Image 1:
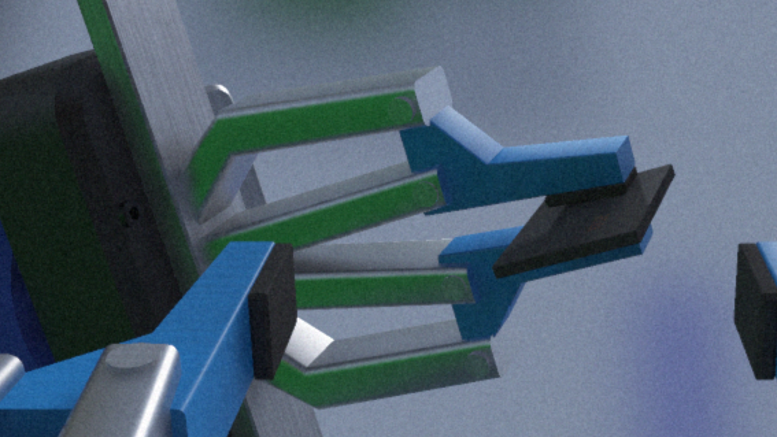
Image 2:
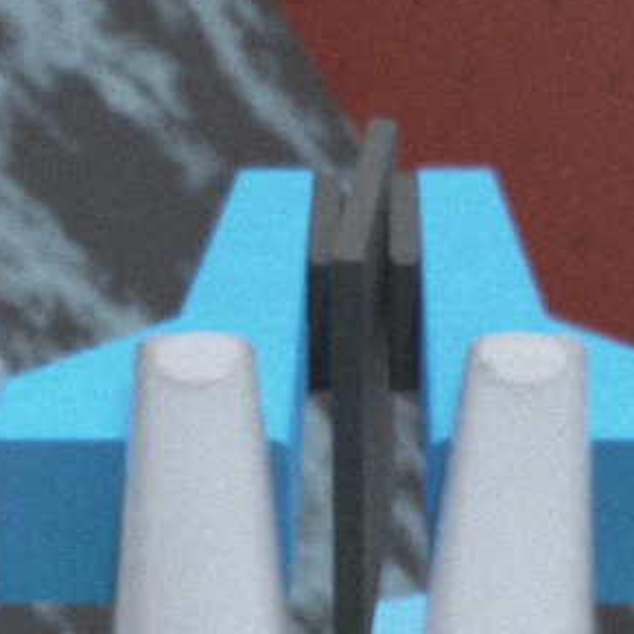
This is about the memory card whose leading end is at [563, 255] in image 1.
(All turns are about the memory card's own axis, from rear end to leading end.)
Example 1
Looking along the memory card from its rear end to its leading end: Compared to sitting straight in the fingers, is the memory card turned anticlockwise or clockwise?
Clockwise
